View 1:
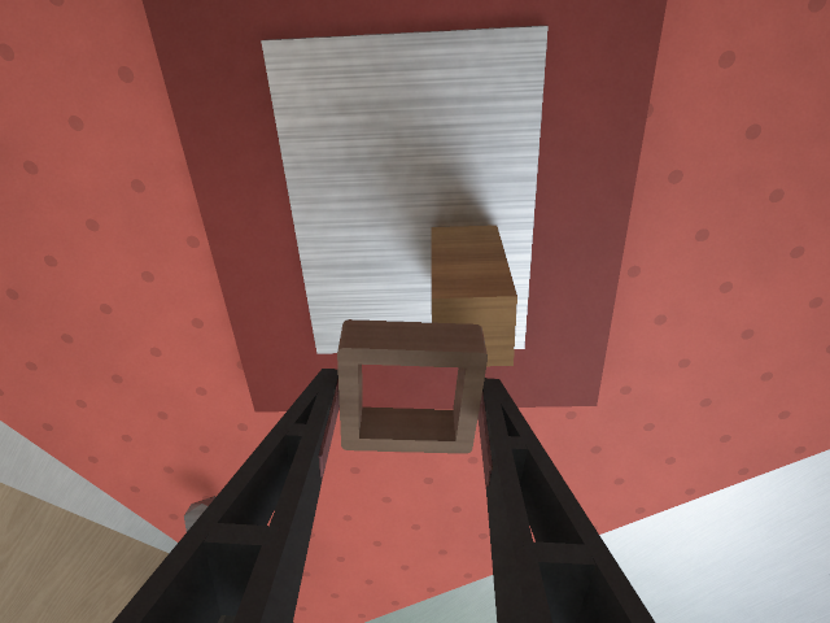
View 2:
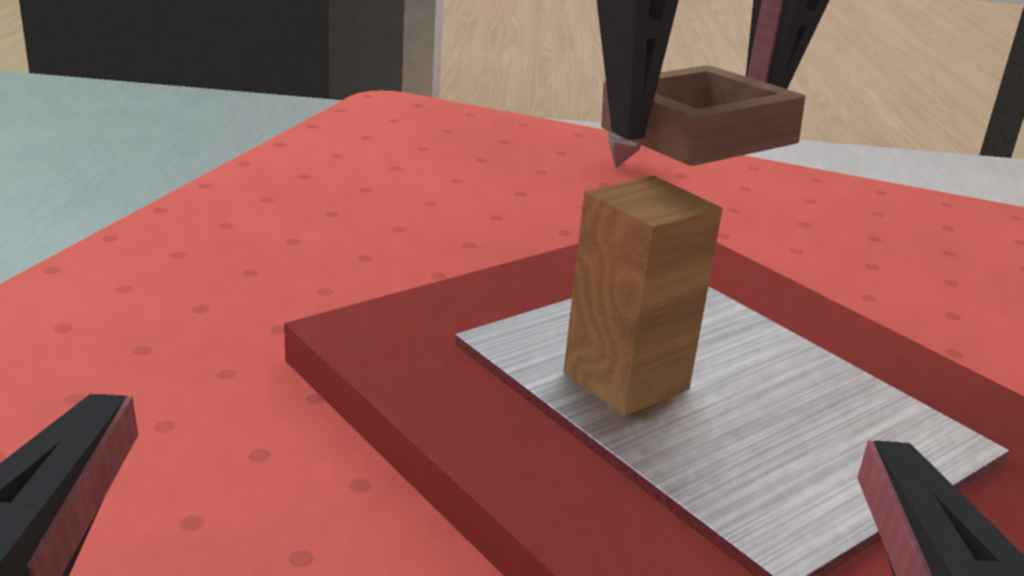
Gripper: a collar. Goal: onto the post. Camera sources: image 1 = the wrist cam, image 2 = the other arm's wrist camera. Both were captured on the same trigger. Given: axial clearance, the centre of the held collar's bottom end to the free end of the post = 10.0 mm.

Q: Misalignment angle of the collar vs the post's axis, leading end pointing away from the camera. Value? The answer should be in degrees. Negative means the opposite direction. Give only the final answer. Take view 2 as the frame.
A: -1
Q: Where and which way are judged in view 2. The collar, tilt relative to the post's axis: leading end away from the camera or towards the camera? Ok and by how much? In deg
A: 1° towards
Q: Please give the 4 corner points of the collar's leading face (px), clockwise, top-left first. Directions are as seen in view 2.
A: (598, 127), (704, 108), (802, 143), (690, 167)
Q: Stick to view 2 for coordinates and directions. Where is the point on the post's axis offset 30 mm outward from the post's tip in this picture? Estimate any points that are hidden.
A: (675, 50)
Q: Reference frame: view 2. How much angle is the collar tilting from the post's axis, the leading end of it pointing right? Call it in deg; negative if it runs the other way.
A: +4
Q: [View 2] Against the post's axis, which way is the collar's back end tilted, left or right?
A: left
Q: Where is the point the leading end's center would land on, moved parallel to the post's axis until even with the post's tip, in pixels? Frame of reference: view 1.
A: (411, 348)
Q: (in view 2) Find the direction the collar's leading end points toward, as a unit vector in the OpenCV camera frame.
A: [-0.01, 0.90, 0.43]
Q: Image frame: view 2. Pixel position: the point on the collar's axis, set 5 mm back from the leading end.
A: (700, 111)
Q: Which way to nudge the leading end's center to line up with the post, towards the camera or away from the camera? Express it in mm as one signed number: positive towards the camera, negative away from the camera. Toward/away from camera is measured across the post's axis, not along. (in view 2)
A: +13.8
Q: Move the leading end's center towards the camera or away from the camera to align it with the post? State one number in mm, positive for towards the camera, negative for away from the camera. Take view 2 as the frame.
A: +13.8
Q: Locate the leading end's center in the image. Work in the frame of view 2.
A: (698, 135)
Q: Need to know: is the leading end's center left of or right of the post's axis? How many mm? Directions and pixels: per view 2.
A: 6.9 mm right
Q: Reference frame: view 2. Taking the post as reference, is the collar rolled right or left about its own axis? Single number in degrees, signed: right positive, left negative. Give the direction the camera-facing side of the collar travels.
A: -6
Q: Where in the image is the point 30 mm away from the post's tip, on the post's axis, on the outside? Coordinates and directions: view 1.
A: (484, 422)
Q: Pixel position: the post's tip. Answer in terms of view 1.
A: (473, 333)
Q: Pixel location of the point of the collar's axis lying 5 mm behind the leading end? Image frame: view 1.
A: (409, 389)
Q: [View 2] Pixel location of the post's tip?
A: (653, 199)
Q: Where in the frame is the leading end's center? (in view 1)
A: (409, 374)
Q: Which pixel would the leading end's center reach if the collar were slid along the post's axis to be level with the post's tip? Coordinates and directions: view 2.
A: (690, 180)
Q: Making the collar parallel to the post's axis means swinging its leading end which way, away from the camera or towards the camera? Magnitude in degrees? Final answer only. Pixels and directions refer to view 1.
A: 4° away
